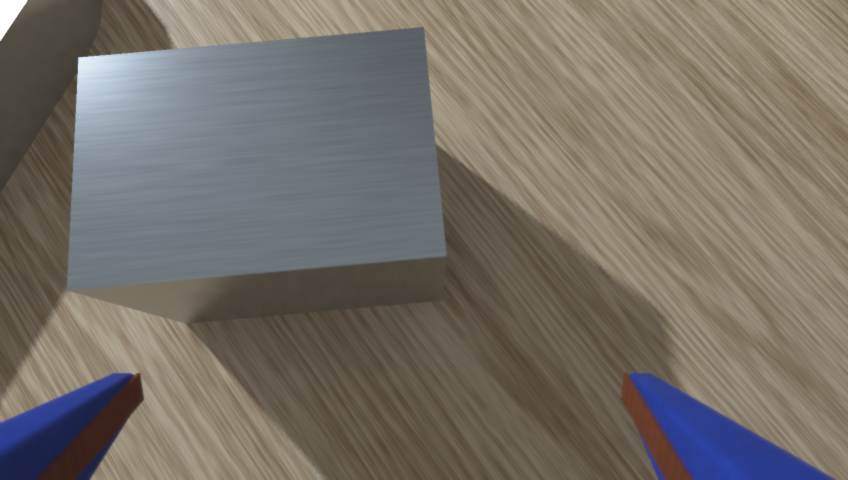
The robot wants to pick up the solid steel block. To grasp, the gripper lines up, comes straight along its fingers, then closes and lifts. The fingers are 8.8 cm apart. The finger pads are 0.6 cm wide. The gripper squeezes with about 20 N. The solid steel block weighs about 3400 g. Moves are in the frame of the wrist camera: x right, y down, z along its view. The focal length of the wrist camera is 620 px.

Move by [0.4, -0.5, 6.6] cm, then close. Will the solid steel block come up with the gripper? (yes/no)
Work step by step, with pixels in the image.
Open fingertips: [258, 315] and [561, 315]
Their height above the table: 4.2 cm
Way in: clear.
Between the pads: nothing. They close 0.4 cm to the side of it.
Answer: no
